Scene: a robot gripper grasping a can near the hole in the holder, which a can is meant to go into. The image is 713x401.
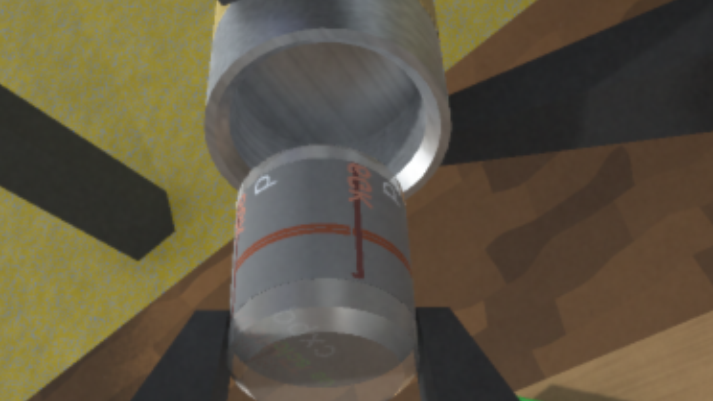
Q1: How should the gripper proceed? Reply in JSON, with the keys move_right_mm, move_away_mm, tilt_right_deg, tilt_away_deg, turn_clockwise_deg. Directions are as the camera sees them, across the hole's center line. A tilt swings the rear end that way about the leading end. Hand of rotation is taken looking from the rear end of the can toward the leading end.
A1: {"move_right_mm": 1.2, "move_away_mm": 0.6, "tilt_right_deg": 0, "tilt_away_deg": 0, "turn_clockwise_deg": 0}
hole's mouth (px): (328, 136)
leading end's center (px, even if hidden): (321, 198)
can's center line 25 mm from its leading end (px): (323, 345)
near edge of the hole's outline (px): (327, 51)
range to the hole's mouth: 12.9 cm
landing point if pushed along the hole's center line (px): (320, 133)
